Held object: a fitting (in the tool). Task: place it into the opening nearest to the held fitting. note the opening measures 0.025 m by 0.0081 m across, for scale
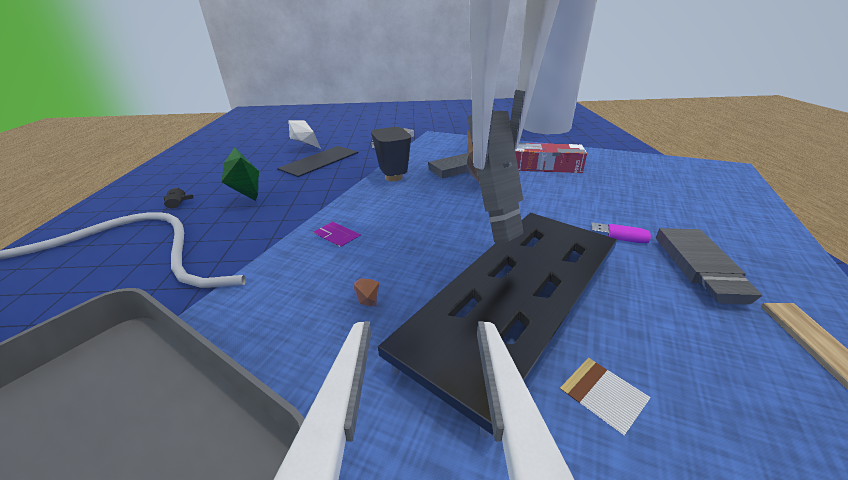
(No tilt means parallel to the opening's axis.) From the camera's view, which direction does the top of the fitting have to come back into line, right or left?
Right

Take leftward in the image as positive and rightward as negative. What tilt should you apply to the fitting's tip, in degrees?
17°

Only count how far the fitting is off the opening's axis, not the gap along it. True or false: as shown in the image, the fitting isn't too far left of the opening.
True

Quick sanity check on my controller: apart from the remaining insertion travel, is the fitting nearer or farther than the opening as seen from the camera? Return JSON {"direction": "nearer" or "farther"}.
{"direction": "farther"}

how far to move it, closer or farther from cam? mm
closer, 2.1 mm

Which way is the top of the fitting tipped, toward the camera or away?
away

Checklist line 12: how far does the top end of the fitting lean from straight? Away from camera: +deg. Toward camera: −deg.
20°
